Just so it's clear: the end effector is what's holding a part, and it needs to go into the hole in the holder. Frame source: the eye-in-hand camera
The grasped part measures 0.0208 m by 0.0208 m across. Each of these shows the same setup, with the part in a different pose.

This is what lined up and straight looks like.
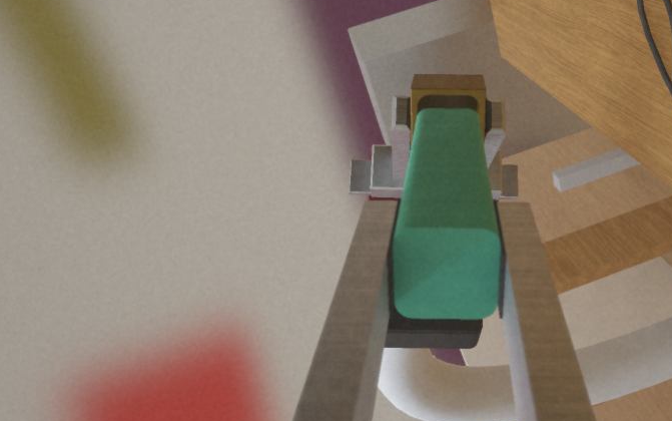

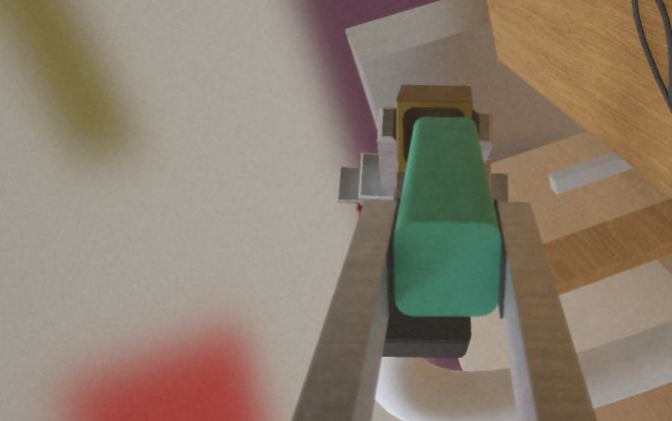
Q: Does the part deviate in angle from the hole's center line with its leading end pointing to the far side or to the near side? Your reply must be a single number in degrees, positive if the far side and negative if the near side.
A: 3

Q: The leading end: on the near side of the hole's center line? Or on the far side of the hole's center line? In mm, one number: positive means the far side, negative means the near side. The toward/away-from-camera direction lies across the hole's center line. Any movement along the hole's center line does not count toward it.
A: -1

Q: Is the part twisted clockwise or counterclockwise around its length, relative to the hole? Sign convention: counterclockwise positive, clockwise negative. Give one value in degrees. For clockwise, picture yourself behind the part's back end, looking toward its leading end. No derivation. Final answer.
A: 1

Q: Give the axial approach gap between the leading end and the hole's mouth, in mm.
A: 12 mm
